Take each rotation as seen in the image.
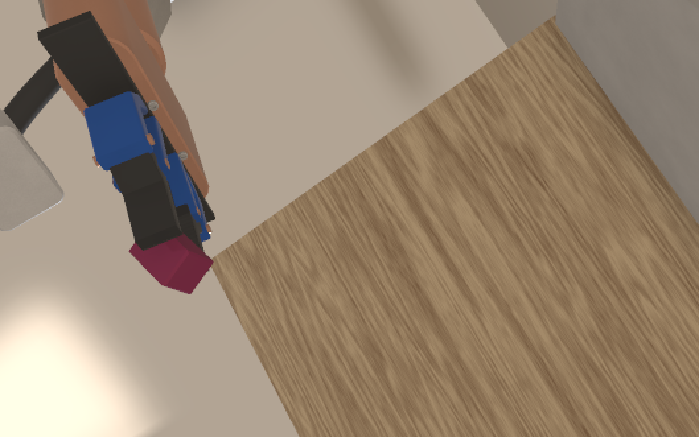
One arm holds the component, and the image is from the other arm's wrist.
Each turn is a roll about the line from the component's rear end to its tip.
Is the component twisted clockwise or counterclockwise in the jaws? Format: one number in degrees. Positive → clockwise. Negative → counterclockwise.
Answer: -20
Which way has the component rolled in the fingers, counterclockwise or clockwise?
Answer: counterclockwise
